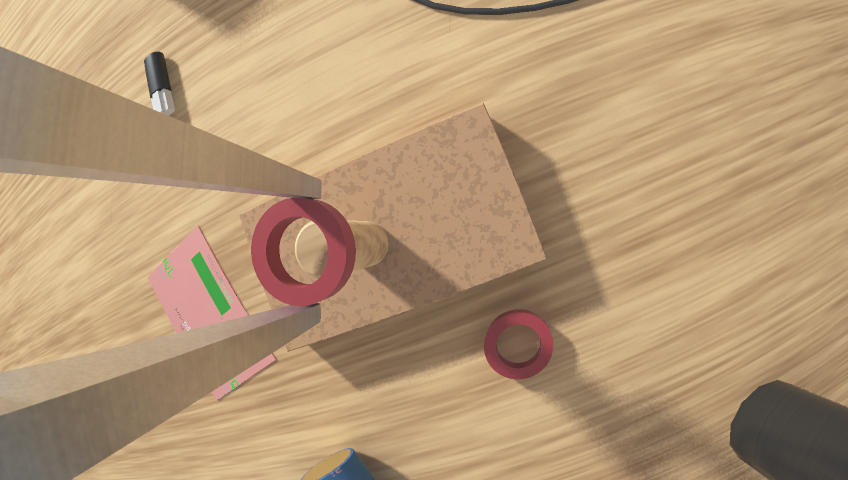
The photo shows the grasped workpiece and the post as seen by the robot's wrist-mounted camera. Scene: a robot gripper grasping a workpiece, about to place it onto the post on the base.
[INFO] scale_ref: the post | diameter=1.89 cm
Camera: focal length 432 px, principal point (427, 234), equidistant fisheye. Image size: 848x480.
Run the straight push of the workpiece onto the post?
Yes. It's lined up and straight, so push it straight on.
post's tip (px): (319, 249)
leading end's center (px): (308, 250)
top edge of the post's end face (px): (316, 223)
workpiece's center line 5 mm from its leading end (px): (300, 251)
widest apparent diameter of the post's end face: 53 px
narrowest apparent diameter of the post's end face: 47 px
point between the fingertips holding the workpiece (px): (312, 251)
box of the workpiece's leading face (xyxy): [265, 199, 356, 301]
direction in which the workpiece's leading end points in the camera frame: [0.18, -0.02, 0.98]
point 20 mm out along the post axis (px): (289, 252)
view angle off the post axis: 25°

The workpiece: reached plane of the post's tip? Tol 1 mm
no
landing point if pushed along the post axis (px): (319, 249)
